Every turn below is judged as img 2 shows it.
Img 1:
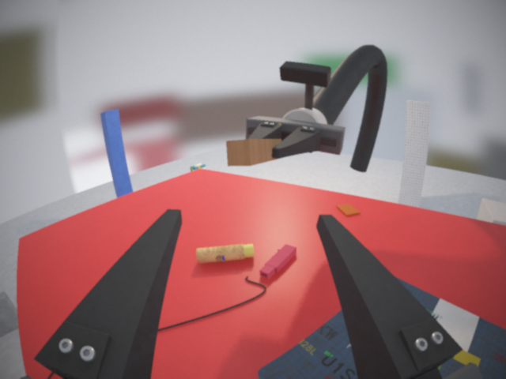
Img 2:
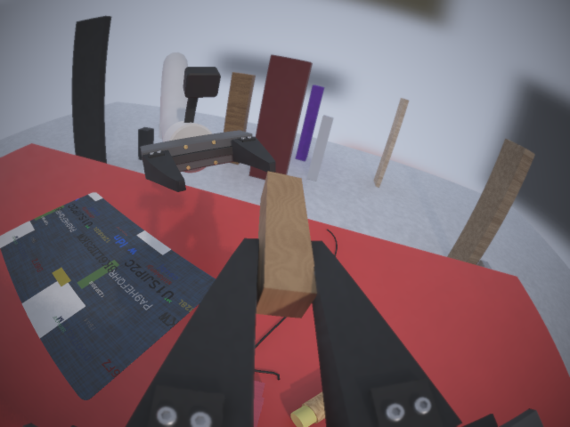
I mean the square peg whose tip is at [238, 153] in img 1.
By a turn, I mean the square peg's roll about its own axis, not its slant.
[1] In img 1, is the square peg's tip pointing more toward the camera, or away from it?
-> Toward
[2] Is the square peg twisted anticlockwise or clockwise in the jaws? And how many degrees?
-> 10° clockwise
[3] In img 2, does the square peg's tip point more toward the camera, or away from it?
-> Away
